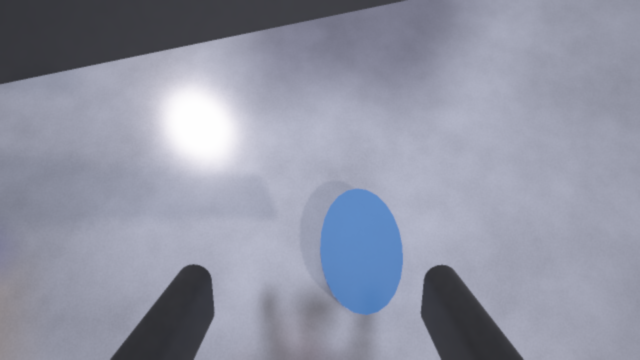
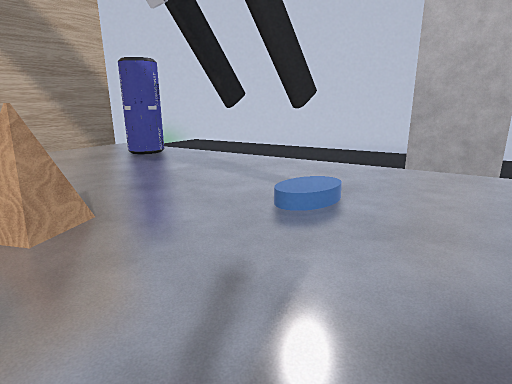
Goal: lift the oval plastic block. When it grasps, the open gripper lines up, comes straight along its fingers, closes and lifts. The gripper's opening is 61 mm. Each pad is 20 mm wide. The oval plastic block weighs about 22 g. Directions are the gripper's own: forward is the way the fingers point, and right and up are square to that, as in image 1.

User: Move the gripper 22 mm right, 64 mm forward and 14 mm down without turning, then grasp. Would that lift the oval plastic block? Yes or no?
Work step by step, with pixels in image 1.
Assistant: Open fingertips: (300, 242) and (423, 242)
Their height above the table: 12 mm
Way in: clear.
The fingers overlap it by 7 mm from their tips.
Width at the pads: 40 mm
Once gripped, the pads press on it head-on.
Weight: about 22 g
Center of mass: (359, 249)
The pads can hold that.
Answer: Yes
